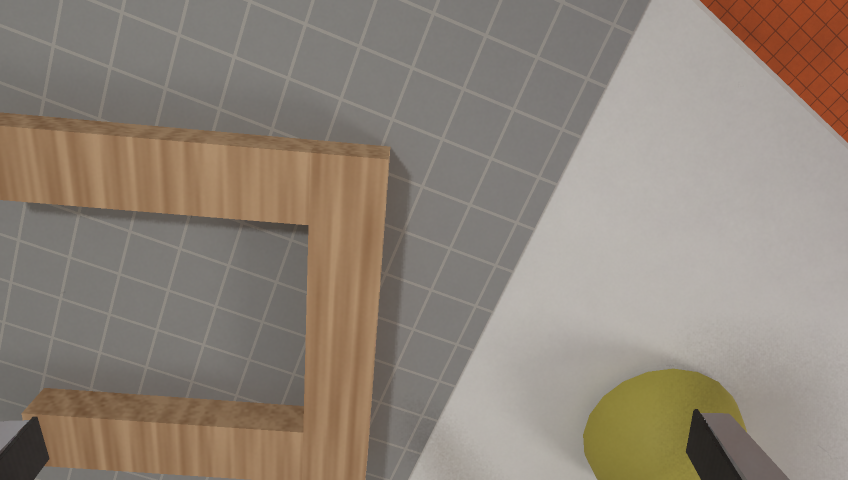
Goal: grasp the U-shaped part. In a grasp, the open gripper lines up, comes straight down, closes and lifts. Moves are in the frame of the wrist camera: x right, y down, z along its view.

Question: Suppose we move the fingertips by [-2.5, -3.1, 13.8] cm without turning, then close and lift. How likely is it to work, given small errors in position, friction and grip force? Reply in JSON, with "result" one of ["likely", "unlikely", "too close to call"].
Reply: {"result": "likely"}

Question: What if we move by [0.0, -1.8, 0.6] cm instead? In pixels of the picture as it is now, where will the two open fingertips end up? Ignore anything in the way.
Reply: [63, 321] and [675, 315]

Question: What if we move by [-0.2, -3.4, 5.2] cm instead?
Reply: [158, 232] and [591, 228]

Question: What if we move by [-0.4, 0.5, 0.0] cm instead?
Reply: [19, 469] and [665, 462]

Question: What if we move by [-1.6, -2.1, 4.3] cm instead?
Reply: [82, 290] and [541, 285]

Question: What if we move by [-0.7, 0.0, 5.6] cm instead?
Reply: [147, 369] and [569, 364]

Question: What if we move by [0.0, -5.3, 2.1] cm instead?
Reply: [105, 130] and [646, 125]
